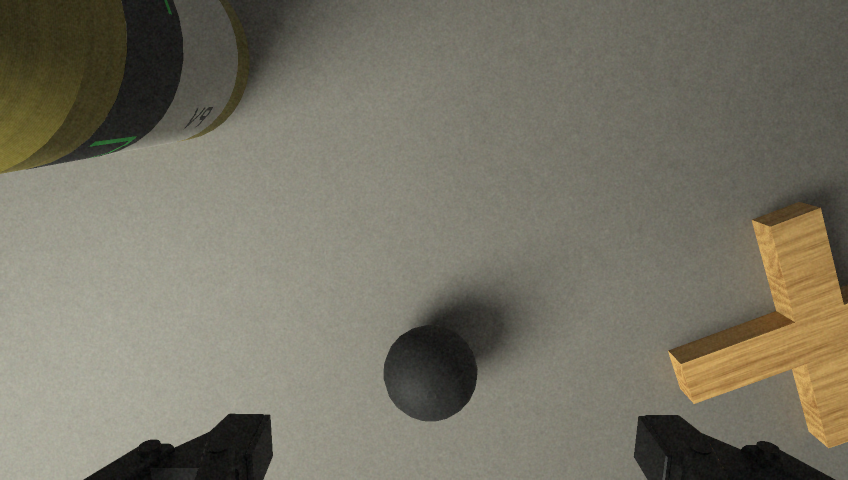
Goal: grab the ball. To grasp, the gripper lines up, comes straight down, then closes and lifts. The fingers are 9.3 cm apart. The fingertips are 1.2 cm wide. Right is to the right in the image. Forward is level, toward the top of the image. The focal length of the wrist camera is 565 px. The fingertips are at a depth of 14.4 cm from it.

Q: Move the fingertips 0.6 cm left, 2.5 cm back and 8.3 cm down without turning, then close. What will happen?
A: It's held firmly, and lifts cleanly.

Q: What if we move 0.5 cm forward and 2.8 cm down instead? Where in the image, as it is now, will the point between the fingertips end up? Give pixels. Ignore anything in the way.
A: (448, 366)

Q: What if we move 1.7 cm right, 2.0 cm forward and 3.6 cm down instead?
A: (503, 310)

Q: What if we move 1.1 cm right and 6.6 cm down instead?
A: (471, 332)

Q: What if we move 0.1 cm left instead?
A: (448, 435)

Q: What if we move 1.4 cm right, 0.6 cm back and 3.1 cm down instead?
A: (492, 394)
